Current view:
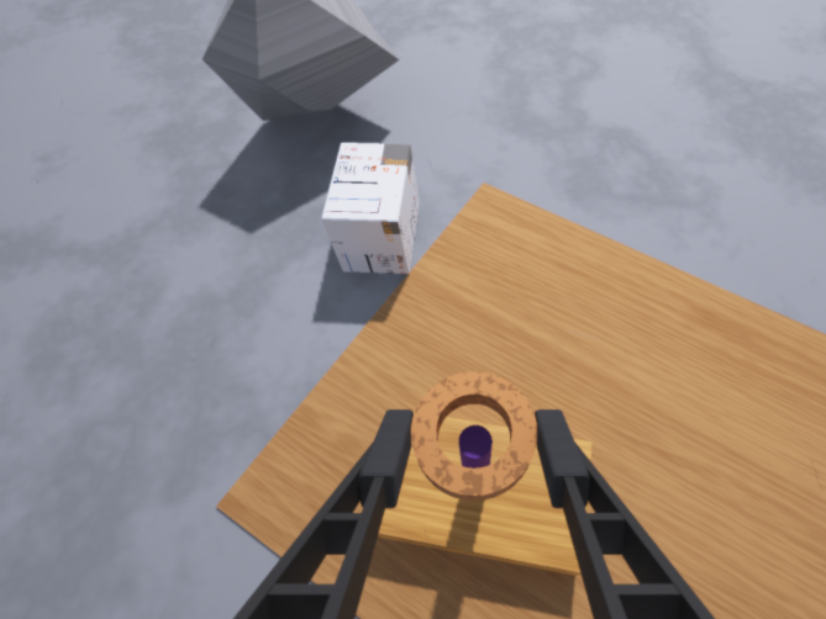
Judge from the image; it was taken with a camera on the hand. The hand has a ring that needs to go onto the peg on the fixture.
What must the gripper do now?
It's lined up and straight, so push it straight on.
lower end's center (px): (474, 438)
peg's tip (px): (475, 441)
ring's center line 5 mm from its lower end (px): (474, 433)
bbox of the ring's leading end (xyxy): [414, 383, 533, 500]
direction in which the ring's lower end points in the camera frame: [0.00, 0.48, 0.88]
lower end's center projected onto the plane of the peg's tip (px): (474, 444)
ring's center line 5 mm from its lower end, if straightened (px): (473, 433)
